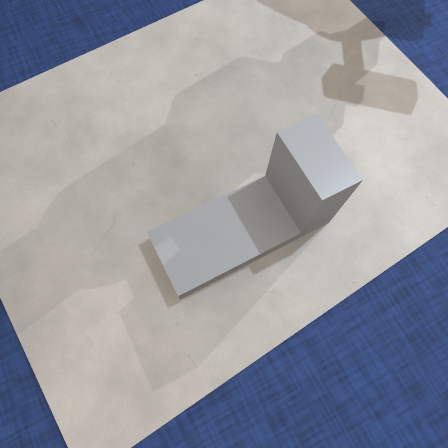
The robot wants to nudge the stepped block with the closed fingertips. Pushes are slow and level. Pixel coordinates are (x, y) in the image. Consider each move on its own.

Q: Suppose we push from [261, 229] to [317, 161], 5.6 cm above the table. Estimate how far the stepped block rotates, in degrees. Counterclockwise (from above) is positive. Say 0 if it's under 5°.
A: 27

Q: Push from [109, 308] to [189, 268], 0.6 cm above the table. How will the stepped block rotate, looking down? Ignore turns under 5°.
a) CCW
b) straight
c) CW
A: b

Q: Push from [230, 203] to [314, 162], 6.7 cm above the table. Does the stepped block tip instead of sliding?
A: No

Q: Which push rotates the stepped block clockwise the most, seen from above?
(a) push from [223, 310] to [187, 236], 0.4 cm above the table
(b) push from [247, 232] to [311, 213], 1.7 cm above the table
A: (a)
